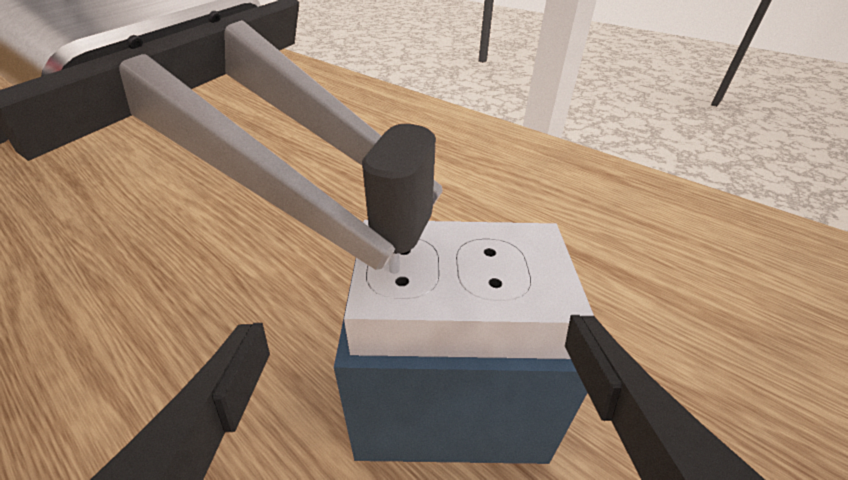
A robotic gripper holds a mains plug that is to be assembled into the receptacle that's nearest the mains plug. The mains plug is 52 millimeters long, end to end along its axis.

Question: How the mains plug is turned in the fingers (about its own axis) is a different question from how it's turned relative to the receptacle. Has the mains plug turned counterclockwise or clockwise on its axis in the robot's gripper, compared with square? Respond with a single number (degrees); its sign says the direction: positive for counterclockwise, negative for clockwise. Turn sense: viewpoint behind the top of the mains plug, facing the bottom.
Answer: +9
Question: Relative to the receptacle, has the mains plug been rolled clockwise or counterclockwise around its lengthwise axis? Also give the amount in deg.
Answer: 18° clockwise
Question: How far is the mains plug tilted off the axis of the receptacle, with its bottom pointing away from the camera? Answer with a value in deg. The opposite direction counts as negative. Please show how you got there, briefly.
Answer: Bottom at (403, 254)
50 mm back along its center line: (400, 150)
If it were straight, that would be at (400, 144)
The difference has a component of 5.2 px closer to the camera
At about 1.38 px/mm, that's 5.2 / 1.38 = 3.8 mm
Its top leans asin(3.8 / 50) = 4° that way, so its bottom points farther from the camera
So: +4
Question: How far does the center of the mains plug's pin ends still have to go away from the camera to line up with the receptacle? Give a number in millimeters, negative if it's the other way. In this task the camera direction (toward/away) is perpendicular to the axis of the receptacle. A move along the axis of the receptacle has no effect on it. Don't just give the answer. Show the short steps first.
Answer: Bottom at (403, 254), receptacle at (403, 265)
Gap along the axis ≈ 6.3 mm
Pushed straight in, it lands at (403, 265)
Its miss has a component of 0.0 px farther from the camera
Scale that way ≈ 1.61 px/mm
Offset = 0.0 / 1.61 = 0.0 mm
So: 0.0
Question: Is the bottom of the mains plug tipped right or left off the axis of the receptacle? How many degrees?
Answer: 0°
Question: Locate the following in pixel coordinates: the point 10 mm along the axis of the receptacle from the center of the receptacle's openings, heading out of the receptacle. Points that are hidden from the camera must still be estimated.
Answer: (402, 247)
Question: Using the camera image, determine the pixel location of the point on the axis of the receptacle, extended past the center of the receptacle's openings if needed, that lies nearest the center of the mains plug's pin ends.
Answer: (403, 254)
